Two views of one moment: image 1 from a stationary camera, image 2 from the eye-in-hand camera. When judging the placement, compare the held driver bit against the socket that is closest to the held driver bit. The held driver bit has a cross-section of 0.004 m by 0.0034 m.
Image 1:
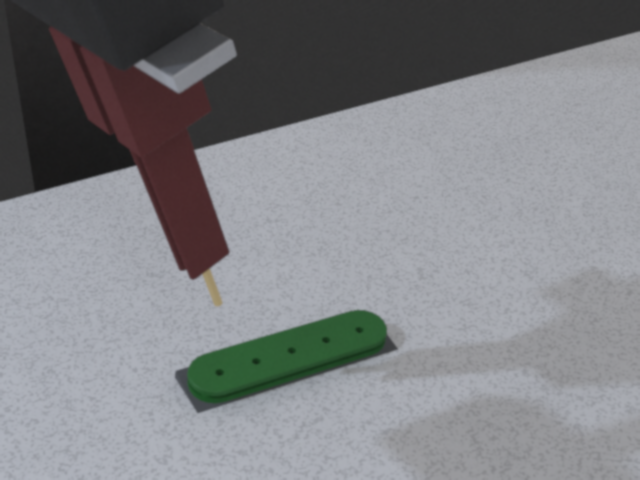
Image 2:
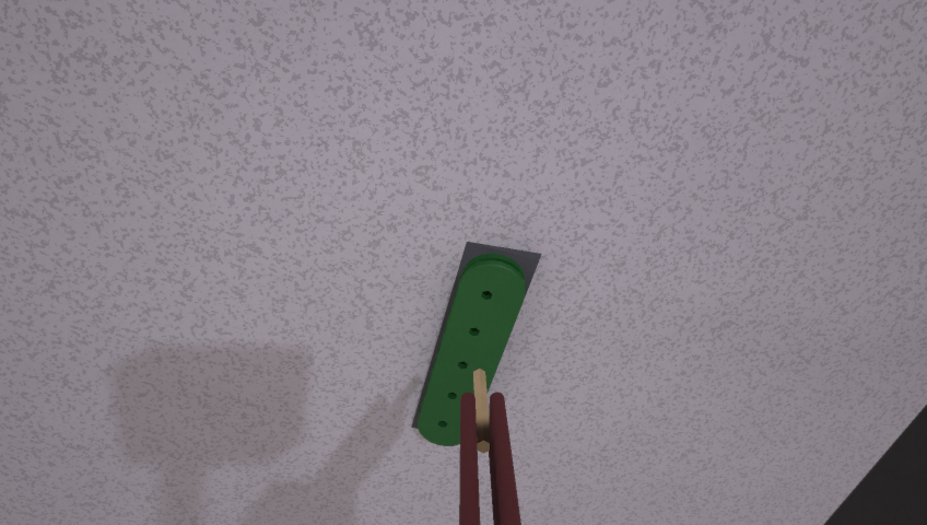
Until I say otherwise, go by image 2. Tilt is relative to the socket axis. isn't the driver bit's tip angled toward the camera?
no
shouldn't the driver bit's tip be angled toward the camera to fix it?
yes
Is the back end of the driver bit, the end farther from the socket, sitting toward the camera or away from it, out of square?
Toward the camera
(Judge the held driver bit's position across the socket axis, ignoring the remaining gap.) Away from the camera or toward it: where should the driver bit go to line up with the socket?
Away from it
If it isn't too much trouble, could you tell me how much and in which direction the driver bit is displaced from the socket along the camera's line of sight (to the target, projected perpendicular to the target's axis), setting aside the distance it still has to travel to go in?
1.6 mm toward the camera
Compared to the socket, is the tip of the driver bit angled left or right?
Left.
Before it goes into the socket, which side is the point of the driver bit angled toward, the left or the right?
It's angled toward the left.
